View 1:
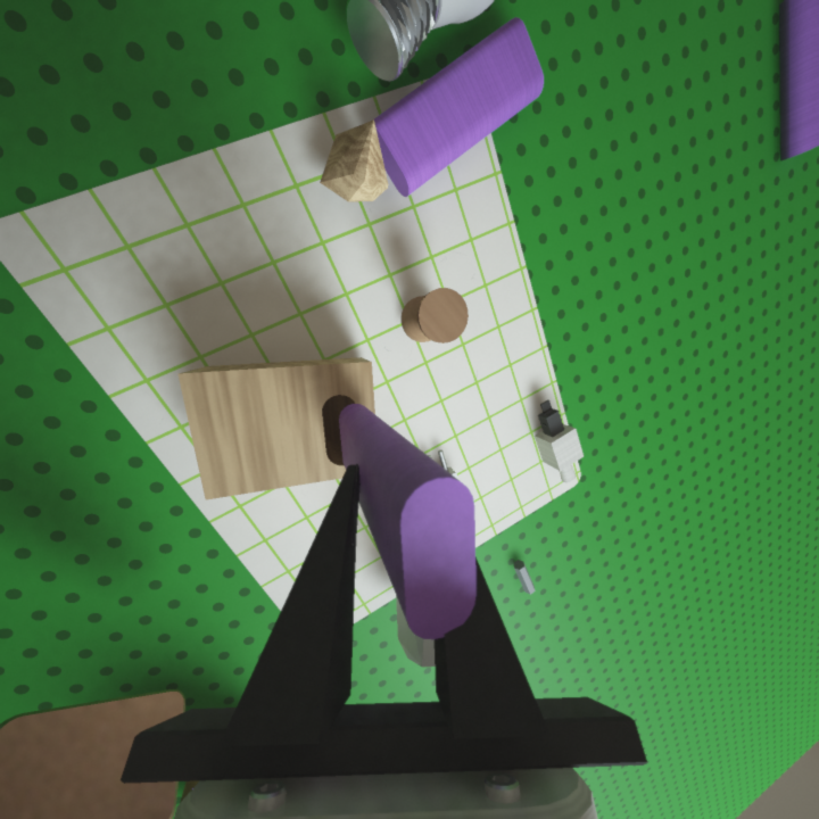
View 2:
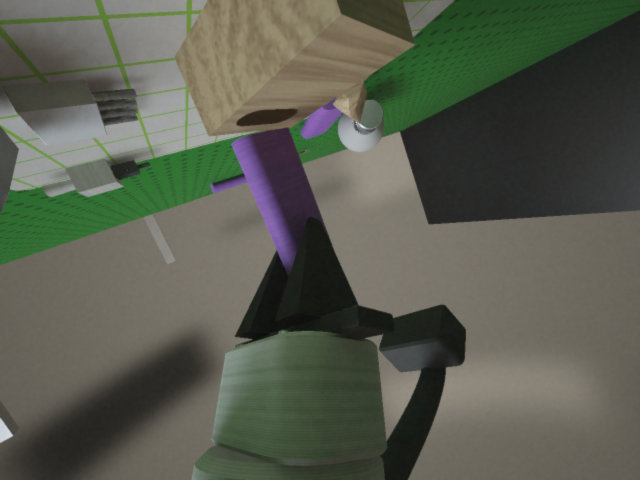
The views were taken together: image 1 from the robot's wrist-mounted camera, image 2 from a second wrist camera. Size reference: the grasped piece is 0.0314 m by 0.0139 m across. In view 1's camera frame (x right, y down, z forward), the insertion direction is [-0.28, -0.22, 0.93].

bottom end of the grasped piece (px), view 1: (357, 439)
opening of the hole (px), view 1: (341, 431)
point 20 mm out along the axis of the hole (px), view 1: (345, 446)
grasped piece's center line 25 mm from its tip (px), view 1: (369, 457)
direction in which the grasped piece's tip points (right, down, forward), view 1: [-0.33, -0.16, 0.93]
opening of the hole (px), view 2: (268, 117)
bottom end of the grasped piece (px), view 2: (261, 135)
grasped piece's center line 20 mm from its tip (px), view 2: (278, 178)
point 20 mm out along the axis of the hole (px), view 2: (286, 161)
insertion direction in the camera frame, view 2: [-0.36, -0.92, -0.18]
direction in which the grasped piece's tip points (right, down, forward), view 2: [-0.35, -0.90, -0.25]
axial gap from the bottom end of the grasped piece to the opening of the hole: 5.6 mm
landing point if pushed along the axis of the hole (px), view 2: (256, 123)
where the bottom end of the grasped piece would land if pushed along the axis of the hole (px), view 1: (355, 435)
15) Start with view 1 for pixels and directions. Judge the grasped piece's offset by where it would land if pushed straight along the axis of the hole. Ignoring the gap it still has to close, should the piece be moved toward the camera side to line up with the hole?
Yes
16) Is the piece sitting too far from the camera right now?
Yes
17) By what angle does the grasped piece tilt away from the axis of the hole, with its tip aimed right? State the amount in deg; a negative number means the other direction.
-3.7
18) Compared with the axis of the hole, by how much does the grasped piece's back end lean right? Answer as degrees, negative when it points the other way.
3.7
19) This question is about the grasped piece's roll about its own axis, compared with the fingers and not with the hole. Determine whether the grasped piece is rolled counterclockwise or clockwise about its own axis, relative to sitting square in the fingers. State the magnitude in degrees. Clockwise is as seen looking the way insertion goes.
2.7° counterclockwise
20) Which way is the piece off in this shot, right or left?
It's off to the right.
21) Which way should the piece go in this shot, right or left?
It should go left.
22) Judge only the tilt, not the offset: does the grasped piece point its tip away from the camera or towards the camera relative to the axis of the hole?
away
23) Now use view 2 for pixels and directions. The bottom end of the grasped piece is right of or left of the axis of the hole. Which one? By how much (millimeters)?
6.1 mm left
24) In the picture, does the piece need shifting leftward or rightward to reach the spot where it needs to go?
It needs shifting rightward.
